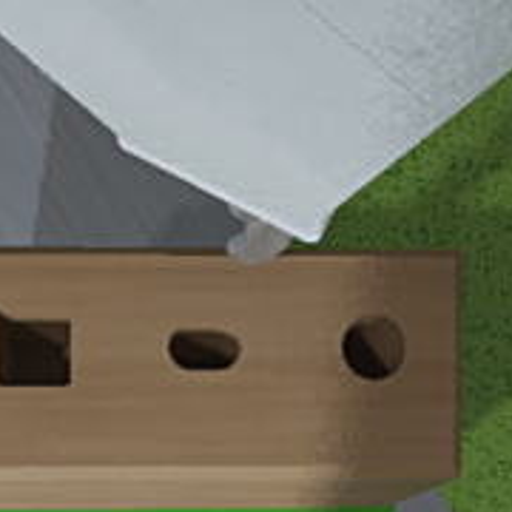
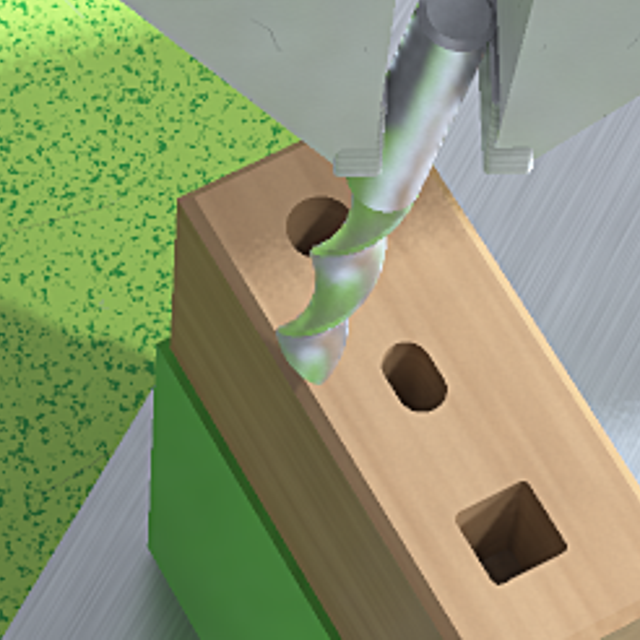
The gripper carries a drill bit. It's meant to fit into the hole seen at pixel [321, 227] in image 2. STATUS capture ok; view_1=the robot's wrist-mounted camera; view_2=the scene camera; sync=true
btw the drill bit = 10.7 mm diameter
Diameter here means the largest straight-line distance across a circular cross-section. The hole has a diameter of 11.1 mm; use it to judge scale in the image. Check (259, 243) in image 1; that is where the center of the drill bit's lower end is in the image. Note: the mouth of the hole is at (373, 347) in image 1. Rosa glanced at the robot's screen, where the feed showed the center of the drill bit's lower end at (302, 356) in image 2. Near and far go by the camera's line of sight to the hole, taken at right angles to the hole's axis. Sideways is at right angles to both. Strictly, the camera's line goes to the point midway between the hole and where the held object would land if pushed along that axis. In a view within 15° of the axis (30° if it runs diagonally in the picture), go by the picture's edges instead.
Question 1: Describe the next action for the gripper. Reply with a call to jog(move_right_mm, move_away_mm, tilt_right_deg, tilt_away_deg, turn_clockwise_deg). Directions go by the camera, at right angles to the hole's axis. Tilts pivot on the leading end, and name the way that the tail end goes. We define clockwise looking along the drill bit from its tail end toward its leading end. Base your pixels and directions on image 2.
jog(0.7, 25.3, -8, 0, 0)
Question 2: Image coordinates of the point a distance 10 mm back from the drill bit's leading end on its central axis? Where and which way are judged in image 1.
(261, 228)
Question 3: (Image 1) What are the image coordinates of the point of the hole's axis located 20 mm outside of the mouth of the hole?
(403, 314)
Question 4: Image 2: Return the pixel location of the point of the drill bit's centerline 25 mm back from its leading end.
(334, 285)
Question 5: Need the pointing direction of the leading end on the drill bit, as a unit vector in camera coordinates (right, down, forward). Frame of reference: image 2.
[-0.19, 0.51, 0.84]
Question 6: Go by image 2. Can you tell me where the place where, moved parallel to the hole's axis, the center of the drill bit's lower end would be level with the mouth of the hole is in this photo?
(300, 373)
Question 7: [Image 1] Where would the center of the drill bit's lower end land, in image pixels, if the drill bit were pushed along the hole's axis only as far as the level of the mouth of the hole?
(255, 255)
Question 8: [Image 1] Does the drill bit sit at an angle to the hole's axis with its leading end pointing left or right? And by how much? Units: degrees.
0 degrees
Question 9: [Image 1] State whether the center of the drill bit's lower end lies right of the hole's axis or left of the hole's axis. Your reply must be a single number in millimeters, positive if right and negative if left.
-25.2
